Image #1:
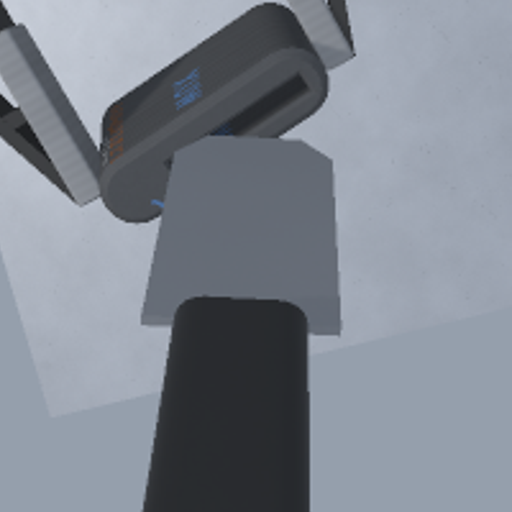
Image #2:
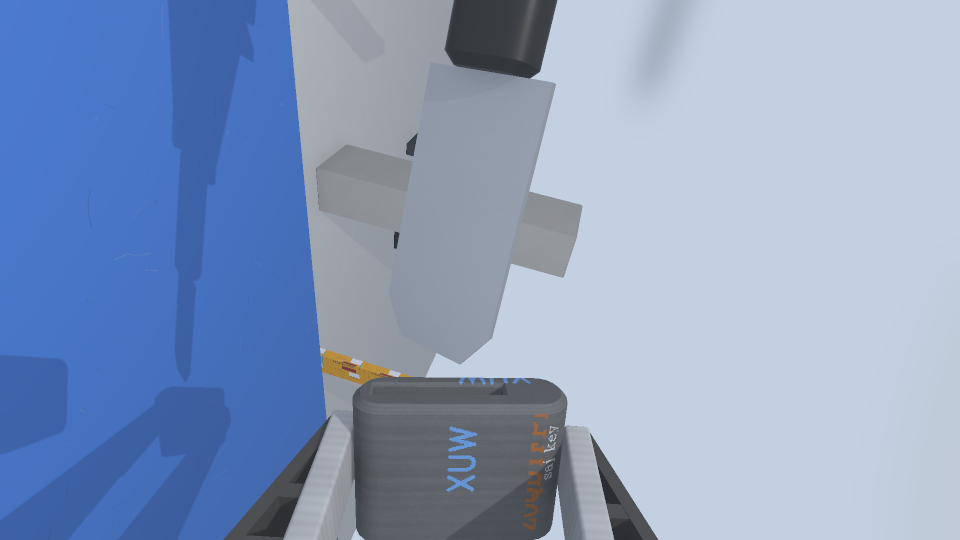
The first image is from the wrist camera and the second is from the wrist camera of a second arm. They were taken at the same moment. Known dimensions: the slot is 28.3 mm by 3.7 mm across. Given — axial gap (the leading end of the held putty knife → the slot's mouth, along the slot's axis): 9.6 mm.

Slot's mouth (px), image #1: (239, 127)
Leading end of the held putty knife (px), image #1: (254, 139)
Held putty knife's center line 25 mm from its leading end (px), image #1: (249, 210)
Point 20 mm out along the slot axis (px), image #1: (250, 168)
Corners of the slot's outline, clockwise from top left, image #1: (168, 163), (300, 75), (311, 91), (180, 178)
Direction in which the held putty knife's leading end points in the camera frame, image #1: [0.03, -0.48, 0.88]
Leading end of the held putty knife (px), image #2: (430, 348)
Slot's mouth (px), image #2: (438, 388)
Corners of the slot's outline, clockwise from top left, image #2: (374, 383), (501, 384), (503, 393), (372, 392)
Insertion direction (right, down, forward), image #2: [-0.06, 0.95, 0.30]
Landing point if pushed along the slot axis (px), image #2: (429, 388)
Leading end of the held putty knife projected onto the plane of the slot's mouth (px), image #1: (249, 121)

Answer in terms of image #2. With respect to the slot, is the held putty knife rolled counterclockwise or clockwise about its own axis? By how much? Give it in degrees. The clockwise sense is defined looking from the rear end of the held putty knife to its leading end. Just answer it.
36° clockwise

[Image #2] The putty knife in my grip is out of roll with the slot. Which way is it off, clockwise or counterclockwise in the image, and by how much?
Clockwise, by 36°.

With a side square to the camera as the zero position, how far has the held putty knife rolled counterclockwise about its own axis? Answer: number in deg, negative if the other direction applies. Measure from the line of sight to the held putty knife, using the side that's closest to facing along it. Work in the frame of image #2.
-32

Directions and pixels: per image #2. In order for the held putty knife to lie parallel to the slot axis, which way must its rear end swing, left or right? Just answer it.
Left

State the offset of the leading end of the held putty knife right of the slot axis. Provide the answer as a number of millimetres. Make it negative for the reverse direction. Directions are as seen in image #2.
-2.1

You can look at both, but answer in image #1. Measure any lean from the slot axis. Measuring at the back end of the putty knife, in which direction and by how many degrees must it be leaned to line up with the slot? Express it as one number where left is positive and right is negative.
-9°

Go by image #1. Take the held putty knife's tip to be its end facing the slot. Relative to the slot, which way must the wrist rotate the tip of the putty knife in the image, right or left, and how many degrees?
Left, 9 degrees
